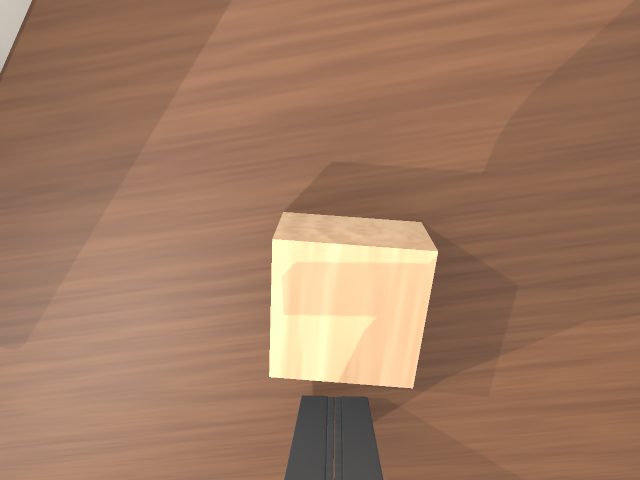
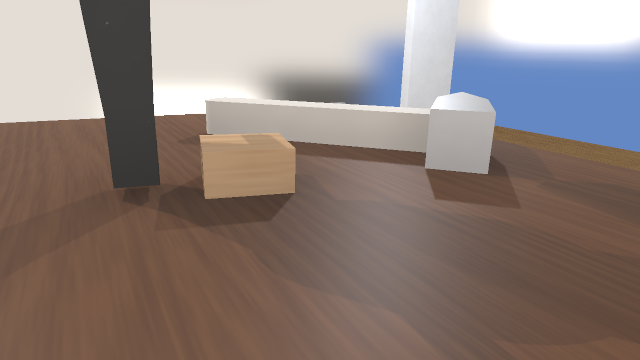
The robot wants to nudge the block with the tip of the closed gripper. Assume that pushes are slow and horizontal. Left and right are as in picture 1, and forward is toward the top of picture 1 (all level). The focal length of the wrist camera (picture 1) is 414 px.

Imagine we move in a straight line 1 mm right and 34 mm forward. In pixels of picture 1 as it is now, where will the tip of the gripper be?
(338, 324)

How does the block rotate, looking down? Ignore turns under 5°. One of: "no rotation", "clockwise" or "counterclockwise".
no rotation

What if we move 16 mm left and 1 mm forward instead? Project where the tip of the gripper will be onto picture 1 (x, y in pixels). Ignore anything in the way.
(282, 414)
